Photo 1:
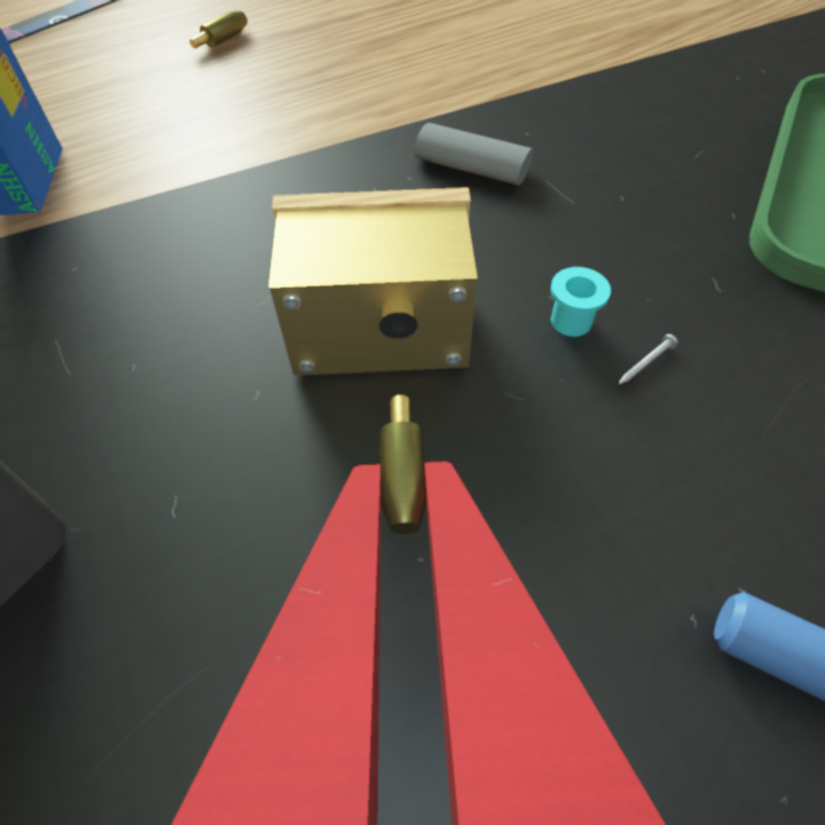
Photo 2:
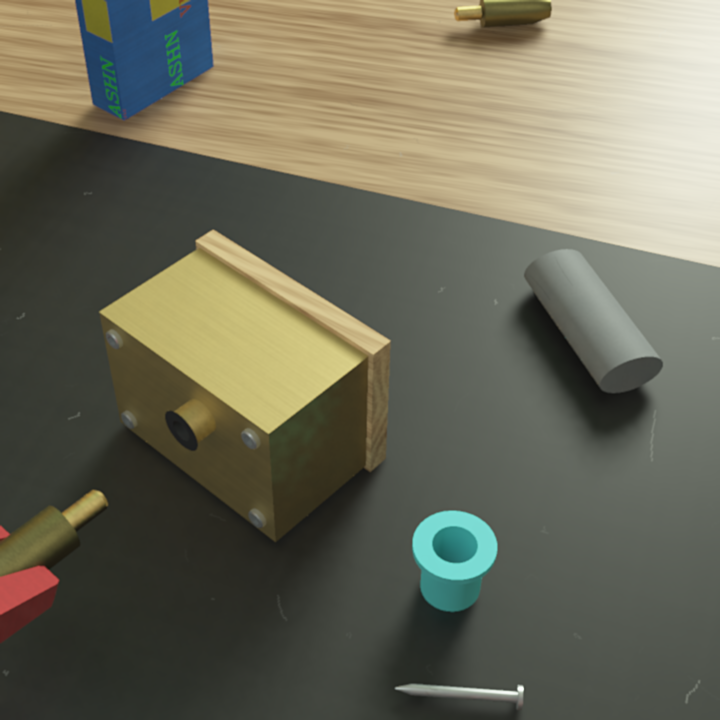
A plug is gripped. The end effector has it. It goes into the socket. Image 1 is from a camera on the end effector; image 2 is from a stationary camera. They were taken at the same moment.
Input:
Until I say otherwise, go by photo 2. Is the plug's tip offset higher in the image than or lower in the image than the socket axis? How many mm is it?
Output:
2 mm lower
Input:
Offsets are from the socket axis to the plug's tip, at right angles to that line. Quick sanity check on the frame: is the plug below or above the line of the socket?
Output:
Below
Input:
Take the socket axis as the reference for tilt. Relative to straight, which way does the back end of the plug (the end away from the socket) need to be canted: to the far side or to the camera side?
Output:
Camera side
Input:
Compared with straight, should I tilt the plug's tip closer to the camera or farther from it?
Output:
Farther from the camera.
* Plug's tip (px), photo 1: (400, 399)
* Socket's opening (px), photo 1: (398, 325)
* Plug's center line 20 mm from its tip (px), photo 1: (402, 462)
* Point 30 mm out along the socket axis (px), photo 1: (402, 408)
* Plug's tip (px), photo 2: (102, 497)
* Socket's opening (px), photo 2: (181, 430)
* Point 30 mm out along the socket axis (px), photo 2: (82, 503)
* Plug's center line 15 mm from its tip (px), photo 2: (49, 537)
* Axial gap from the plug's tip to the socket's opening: 24 mm
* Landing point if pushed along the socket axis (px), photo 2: (181, 438)
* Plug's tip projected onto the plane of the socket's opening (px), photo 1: (396, 333)
